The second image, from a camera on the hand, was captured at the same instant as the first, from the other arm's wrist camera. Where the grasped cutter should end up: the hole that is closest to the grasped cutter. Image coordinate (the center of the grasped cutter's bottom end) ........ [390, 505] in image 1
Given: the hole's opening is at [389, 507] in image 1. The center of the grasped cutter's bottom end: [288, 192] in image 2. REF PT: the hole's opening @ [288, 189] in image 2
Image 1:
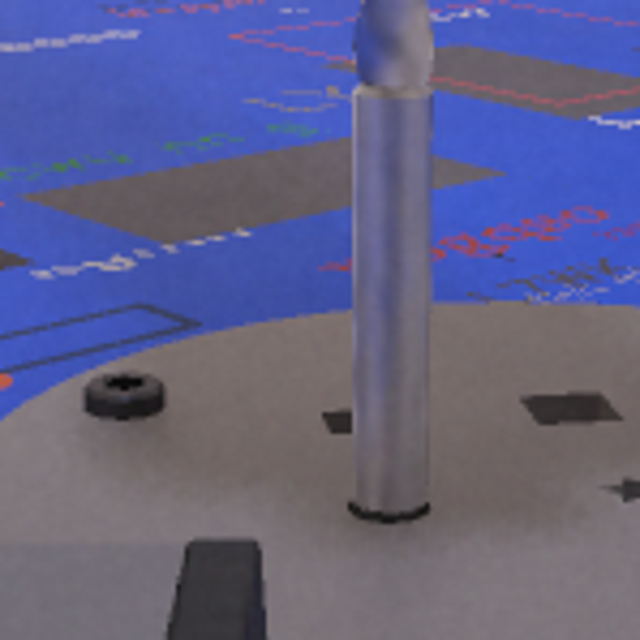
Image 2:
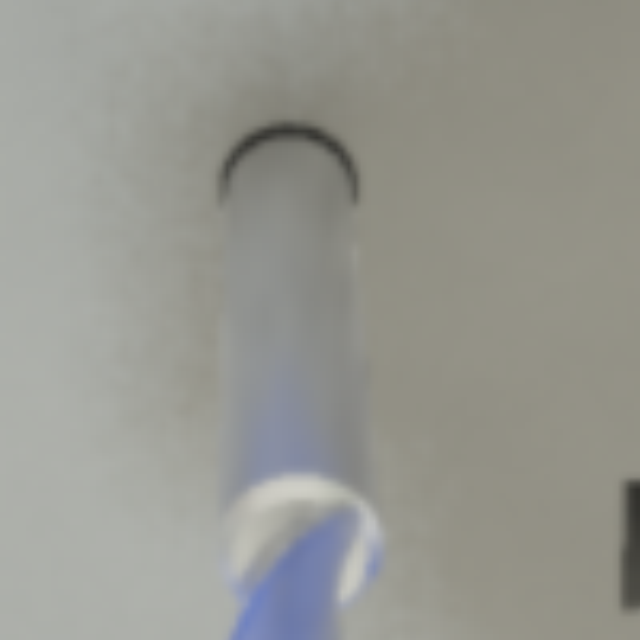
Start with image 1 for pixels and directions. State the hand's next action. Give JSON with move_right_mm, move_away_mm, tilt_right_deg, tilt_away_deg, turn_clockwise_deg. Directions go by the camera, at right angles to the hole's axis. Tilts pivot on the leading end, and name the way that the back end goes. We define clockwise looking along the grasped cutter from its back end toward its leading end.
{"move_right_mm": -0.1, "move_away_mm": 0.0, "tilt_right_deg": 0, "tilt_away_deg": 0, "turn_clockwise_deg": 0}
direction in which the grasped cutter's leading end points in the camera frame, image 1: [-0.02, 0.96, 0.29]
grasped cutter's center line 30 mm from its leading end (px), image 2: [299, 568]
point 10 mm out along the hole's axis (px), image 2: [291, 290]
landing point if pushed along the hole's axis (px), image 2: [288, 190]
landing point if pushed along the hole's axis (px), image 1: [390, 507]
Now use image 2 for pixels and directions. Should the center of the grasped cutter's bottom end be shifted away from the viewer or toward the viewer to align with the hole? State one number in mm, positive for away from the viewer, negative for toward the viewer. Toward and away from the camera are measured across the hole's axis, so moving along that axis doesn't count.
-0.1
